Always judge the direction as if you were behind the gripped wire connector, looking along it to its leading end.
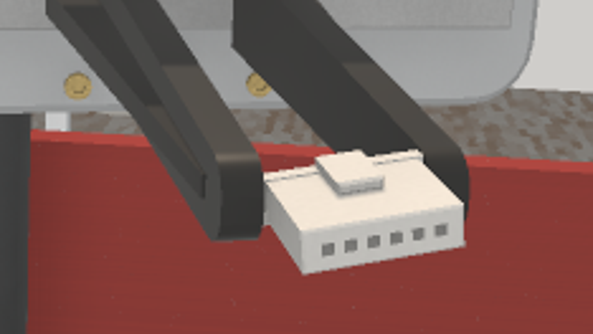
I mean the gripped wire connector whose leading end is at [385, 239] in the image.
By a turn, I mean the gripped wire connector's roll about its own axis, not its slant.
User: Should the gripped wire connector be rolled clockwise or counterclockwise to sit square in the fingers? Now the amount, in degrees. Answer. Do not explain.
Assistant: counterclockwise, 7°
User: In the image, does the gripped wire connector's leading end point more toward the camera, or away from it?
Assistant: toward
